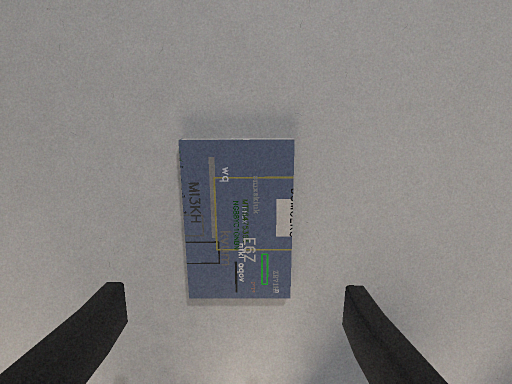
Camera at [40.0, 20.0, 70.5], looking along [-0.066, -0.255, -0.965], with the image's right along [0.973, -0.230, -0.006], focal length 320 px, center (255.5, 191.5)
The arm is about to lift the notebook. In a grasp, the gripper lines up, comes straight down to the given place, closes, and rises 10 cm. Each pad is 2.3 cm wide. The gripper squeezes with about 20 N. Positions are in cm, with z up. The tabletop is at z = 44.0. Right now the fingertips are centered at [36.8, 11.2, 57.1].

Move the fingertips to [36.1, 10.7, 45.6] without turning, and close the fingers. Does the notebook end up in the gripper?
No.
